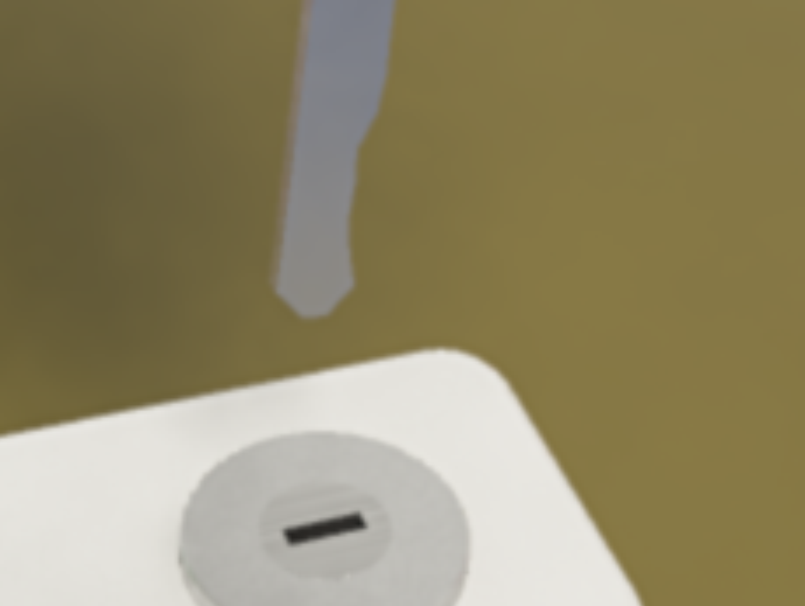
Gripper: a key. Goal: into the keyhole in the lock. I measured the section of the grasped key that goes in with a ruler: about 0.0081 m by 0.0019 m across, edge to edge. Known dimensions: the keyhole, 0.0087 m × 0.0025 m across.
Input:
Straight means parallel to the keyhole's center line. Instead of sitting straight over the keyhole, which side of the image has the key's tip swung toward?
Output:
Left
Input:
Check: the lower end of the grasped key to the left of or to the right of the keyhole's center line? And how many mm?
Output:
left, 2 mm
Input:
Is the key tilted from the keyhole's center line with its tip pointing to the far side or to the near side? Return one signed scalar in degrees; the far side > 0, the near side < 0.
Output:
-8
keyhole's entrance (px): (325, 529)
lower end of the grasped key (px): (310, 311)
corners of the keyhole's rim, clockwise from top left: (281, 529), (360, 512), (368, 528), (289, 546)
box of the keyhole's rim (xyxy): [281, 512, 368, 546]
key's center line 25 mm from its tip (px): (345, 58)
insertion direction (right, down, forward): [-0.02, 0.71, 0.71]
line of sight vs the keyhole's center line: 43°
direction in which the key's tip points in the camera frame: [-0.11, 0.79, 0.60]
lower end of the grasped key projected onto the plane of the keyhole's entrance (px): (303, 524)
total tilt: 10°
